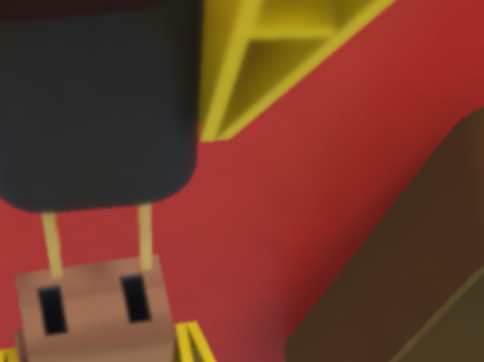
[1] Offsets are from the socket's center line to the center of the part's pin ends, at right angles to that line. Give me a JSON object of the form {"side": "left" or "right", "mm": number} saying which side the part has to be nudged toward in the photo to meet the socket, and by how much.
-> {"side": "left", "mm": 1}

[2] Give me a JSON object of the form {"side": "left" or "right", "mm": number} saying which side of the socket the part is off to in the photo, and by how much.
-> {"side": "right", "mm": 1}

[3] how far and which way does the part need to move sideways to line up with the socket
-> 1 mm left

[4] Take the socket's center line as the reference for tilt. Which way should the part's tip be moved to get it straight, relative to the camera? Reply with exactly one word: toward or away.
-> away

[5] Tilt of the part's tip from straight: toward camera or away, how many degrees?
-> Toward, 3°

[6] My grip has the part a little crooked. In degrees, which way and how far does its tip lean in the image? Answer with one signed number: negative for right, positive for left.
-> -3°

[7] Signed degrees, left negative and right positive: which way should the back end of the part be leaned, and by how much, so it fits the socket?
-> +3°

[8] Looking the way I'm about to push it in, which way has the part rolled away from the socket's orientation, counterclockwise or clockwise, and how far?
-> Clockwise, 5°.

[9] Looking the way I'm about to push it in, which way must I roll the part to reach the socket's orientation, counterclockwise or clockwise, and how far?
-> Counterclockwise, 5°.

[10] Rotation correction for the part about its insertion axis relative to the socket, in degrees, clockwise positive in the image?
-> -5

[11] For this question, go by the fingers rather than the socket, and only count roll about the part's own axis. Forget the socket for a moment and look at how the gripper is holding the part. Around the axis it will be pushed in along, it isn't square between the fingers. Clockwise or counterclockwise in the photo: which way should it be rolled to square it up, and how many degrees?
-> clockwise, 2 degrees

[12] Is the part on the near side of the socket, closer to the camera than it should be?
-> No
